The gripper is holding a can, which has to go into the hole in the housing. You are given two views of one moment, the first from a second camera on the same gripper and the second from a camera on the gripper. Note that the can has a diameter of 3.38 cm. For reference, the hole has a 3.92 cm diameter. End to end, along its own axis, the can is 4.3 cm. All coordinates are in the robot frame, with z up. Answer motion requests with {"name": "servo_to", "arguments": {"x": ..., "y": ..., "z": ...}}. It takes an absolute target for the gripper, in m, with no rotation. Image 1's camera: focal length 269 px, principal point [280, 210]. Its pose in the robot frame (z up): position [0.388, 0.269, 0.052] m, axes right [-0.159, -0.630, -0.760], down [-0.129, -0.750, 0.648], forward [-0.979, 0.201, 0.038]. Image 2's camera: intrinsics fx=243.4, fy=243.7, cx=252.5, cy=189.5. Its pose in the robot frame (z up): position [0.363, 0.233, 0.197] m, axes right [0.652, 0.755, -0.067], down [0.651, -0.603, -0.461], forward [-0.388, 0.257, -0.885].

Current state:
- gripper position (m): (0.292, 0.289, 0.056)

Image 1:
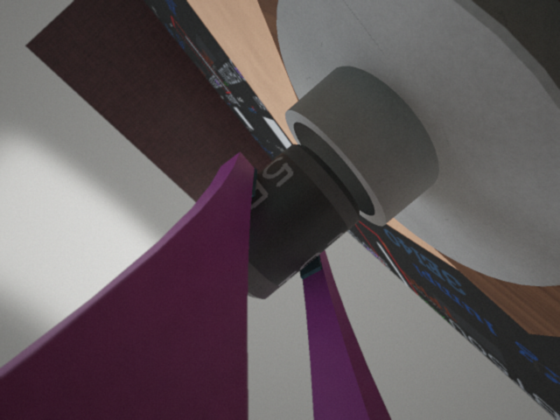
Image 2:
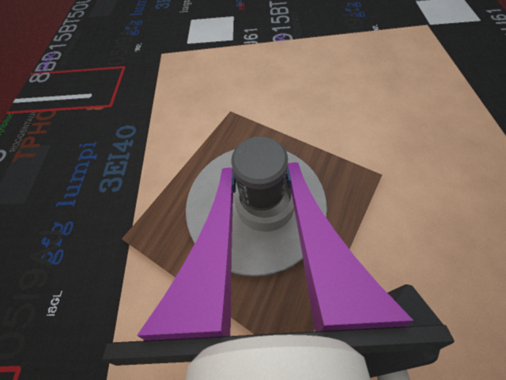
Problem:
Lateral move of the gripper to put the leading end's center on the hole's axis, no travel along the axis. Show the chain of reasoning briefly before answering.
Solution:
Now at (0.292, 0.289, 0.056)
Move by (0.002, 0.001, 0.000)
x: 0.292 + 0.002 = 0.294
y: 0.289 + 0.001 = 0.290
z: 0.056 + 0.000 = 0.056
Answer: {"name": "servo_to", "arguments": {"x": 0.294, "y": 0.290, "z": 0.056}}
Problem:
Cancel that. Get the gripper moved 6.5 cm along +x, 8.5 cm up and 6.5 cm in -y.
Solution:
{"name": "servo_to", "arguments": {"x": 0.357, "y": 0.224, "z": 0.141}}
